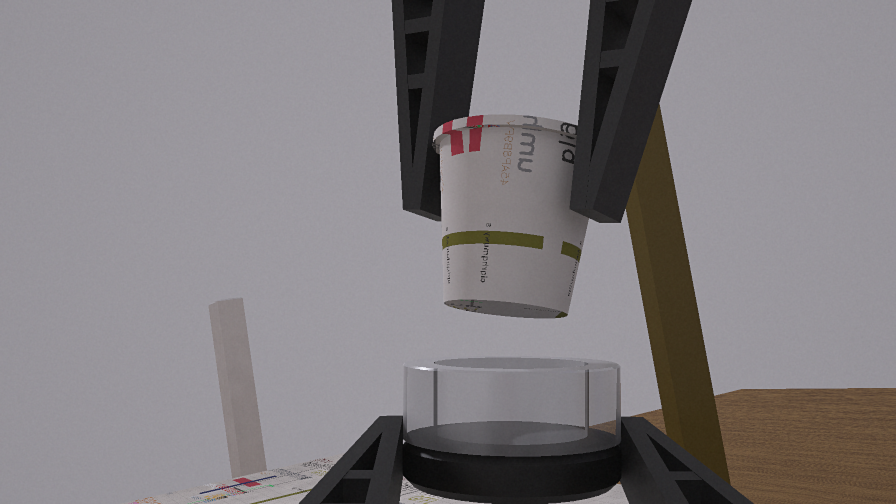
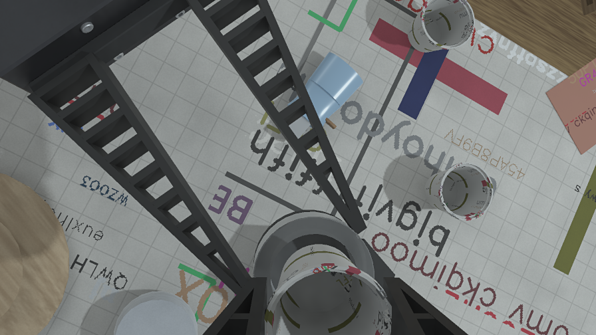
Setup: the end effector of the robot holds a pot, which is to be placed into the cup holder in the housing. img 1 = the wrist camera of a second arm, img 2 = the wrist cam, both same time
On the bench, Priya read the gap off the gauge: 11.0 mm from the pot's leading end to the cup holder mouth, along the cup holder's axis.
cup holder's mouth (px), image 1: [510, 362]
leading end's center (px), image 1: [505, 309]
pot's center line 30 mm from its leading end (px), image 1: [518, 168]
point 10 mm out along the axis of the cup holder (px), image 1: [510, 314]
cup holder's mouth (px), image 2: [314, 277]
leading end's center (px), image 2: [317, 279]
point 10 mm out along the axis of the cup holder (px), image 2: [317, 284]
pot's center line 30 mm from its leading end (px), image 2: [327, 319]
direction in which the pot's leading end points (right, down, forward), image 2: [-0.06, -0.20, 0.98]
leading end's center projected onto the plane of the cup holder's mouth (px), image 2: [314, 272]
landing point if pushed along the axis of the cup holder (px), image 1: [505, 363]
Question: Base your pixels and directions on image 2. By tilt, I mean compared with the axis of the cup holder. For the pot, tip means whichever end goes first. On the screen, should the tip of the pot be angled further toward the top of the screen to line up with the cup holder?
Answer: No
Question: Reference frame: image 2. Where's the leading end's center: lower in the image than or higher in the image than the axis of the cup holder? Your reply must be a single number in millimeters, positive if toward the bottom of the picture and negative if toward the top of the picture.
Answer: -1.9
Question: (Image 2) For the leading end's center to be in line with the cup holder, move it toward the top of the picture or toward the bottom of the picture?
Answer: down
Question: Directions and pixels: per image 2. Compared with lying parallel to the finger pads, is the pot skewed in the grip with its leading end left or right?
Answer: left
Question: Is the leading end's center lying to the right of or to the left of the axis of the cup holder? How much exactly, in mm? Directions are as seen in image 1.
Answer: left, 1.1 mm
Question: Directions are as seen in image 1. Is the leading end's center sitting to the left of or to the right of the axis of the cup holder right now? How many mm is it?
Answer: left, 1.1 mm
